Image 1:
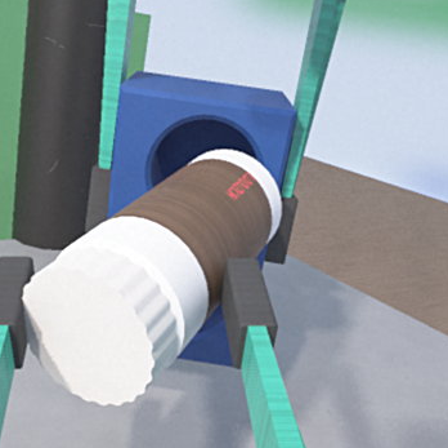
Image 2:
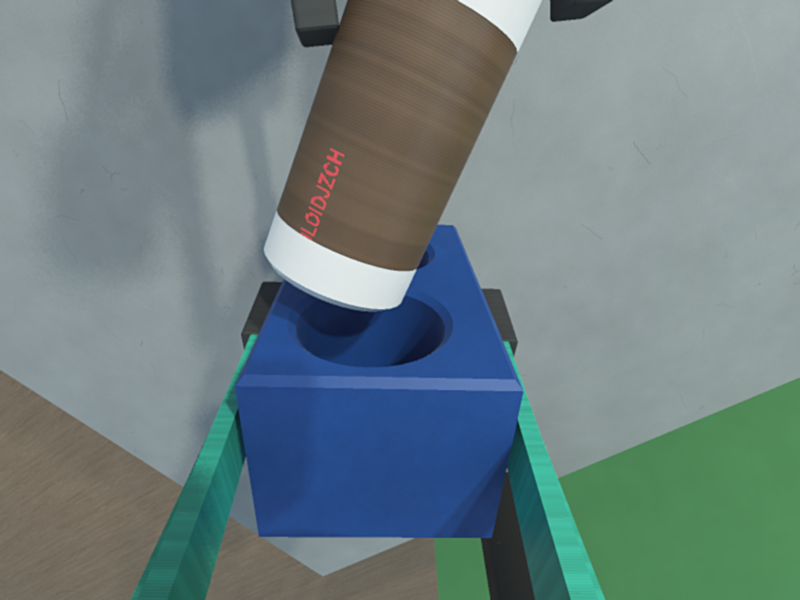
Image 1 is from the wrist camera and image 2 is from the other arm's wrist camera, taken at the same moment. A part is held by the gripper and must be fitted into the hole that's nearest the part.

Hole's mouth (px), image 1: (204, 175)
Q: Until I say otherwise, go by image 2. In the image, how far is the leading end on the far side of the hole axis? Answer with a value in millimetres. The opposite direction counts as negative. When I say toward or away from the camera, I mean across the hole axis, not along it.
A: 6.5
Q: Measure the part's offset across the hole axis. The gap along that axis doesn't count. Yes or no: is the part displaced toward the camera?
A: No
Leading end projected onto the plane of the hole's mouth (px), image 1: (229, 194)
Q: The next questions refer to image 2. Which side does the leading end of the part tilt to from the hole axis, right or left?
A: Left
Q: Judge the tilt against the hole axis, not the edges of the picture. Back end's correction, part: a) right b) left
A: b
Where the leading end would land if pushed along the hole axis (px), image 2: (334, 306)
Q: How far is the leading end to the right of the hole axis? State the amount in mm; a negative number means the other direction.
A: -10.4
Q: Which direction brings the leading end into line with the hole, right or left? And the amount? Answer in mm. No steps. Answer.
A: Right, 10.4 mm
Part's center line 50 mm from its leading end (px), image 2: (405, 98)
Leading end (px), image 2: (333, 277)
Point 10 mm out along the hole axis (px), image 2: (371, 285)
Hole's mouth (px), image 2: (371, 318)
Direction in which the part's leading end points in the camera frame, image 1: [0.45, -0.42, 0.78]
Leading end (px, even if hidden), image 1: (230, 201)
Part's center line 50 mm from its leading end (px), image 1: (170, 257)
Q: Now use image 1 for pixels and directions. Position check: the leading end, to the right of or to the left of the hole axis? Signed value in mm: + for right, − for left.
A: 9.7
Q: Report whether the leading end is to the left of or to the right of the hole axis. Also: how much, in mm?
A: Right, 9.7 mm
